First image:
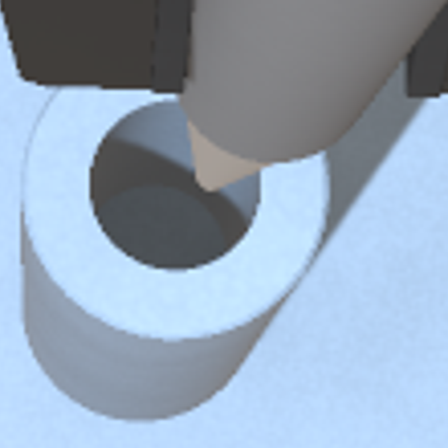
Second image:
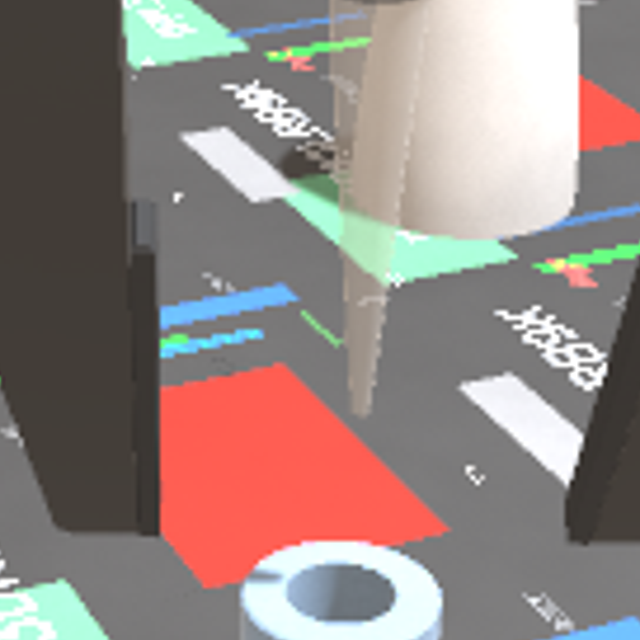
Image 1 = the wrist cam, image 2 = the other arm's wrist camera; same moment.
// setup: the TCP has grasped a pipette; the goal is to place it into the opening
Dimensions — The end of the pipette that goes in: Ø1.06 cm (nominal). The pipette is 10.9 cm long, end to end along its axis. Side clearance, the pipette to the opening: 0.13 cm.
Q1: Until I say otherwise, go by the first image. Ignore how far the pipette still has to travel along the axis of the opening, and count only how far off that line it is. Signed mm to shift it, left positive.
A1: 1.6 mm
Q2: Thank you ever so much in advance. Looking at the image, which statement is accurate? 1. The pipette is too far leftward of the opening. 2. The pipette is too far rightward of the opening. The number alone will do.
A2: 2
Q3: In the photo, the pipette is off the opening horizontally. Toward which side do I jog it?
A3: The left side
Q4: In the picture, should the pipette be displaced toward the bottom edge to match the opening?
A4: No
